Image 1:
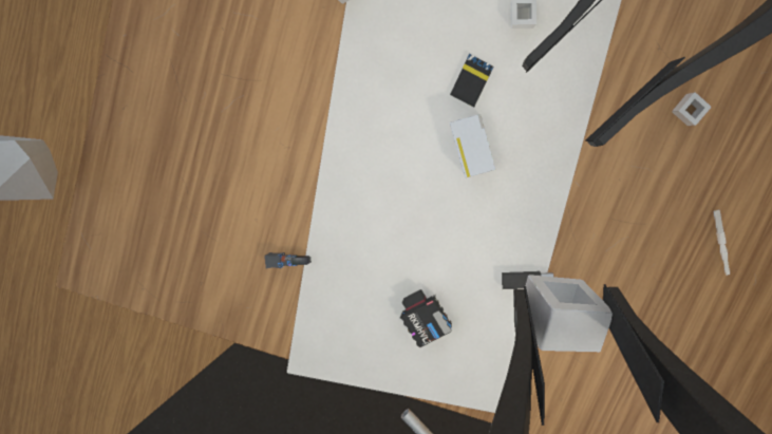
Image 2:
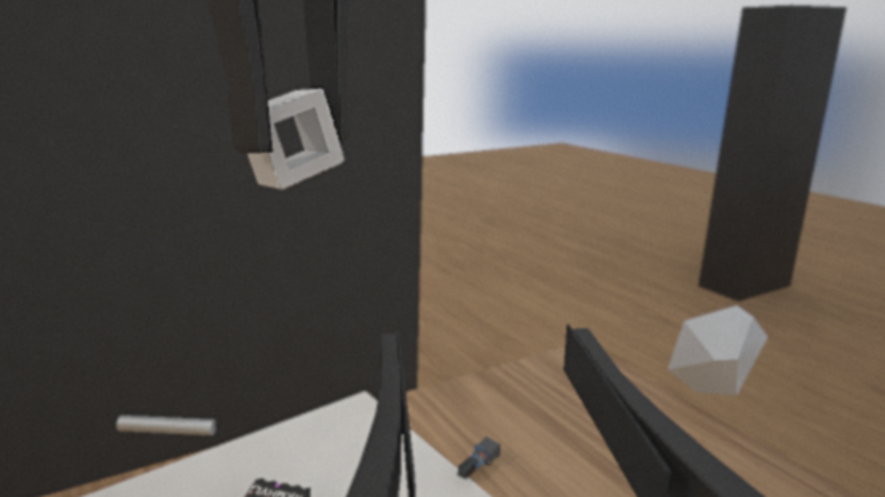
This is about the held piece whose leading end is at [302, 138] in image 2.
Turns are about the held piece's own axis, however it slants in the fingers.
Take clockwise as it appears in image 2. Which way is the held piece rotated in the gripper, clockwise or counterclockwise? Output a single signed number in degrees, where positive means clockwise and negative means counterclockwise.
-15
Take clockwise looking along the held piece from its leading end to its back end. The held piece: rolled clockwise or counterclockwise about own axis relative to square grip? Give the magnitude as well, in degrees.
15° counterclockwise
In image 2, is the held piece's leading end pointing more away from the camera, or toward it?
toward
